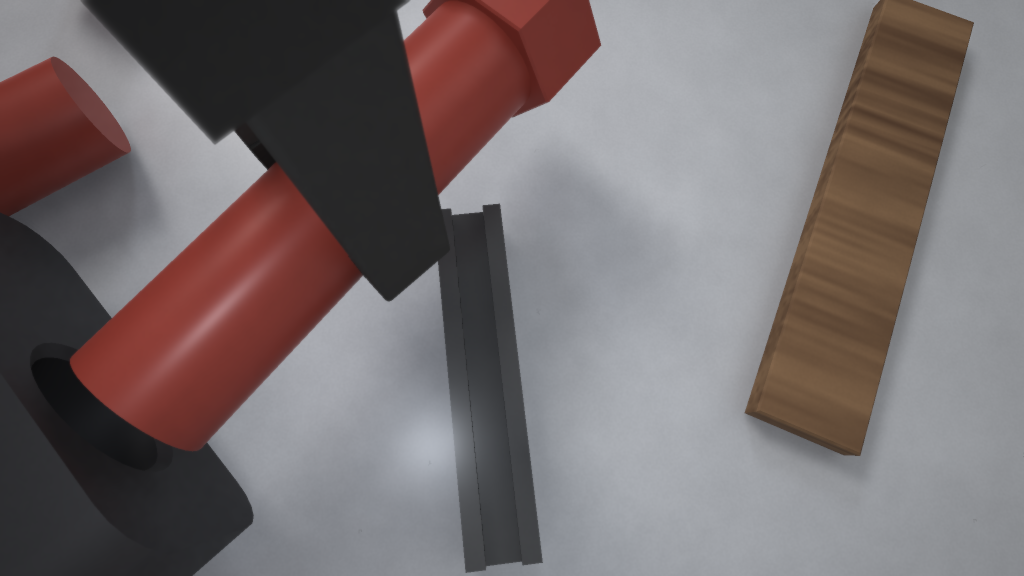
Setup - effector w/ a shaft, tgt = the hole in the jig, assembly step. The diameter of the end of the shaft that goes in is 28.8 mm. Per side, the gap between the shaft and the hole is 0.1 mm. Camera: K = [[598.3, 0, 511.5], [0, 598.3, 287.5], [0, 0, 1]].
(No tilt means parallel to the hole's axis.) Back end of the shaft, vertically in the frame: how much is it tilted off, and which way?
7.3°, up

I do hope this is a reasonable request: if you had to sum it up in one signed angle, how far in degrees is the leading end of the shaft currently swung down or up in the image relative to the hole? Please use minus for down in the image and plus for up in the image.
-7.3°

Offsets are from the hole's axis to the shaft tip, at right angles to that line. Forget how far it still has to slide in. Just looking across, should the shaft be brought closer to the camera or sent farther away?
farther away

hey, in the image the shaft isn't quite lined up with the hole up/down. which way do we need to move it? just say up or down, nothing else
up

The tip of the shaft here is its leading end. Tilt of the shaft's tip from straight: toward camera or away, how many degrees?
Toward, 5.0°
